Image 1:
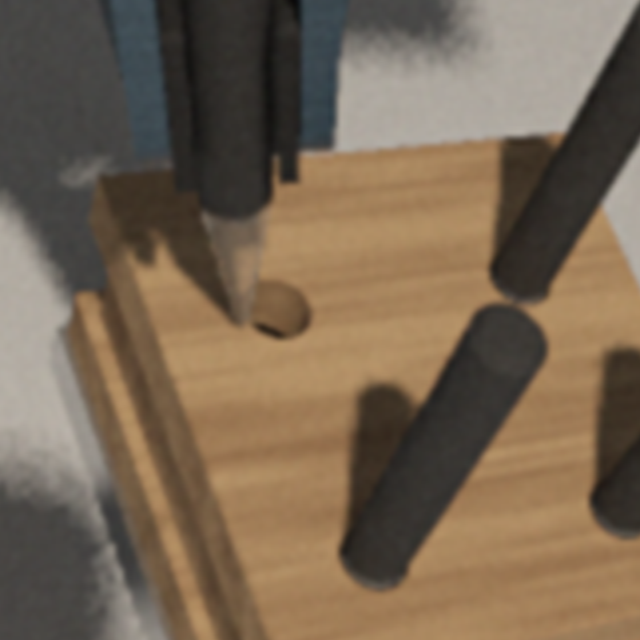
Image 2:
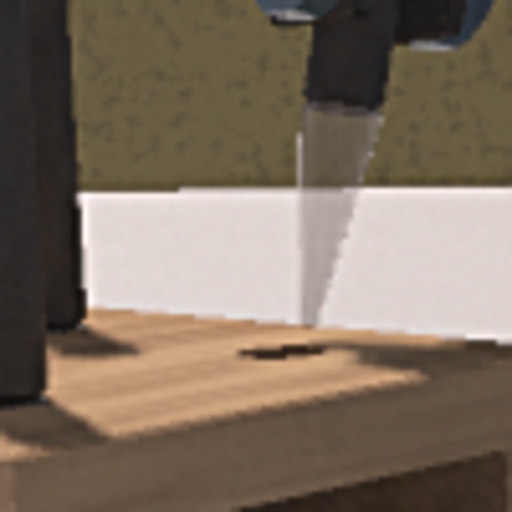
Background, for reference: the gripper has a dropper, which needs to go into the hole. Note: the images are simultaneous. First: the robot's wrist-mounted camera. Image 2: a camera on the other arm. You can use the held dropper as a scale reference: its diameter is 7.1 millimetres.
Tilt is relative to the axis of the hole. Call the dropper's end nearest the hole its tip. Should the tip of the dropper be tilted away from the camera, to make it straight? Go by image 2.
Yes
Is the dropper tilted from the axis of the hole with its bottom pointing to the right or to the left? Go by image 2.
left
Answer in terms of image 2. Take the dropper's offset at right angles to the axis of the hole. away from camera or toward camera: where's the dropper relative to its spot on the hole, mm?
away from camera, 4.8 mm
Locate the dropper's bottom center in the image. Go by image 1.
(242, 320)
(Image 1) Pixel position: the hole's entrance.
(277, 309)
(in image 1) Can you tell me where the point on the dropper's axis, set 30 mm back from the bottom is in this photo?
(231, 110)
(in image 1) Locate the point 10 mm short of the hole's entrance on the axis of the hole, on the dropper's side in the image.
(302, 244)
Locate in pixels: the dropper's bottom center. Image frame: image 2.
(307, 328)
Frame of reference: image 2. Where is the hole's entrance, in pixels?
(281, 352)
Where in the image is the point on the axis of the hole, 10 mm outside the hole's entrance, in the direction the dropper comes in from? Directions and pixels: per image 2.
(274, 238)
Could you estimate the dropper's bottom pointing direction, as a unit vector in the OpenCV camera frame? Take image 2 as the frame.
[-0.16, 0.99, -0.05]
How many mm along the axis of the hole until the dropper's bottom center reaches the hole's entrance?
1.4 mm
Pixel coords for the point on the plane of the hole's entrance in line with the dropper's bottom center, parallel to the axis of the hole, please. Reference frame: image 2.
(308, 343)
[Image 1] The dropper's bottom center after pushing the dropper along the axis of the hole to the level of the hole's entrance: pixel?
(239, 328)
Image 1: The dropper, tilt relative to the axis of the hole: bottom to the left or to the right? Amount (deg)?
right, 13°
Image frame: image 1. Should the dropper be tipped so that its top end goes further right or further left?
right
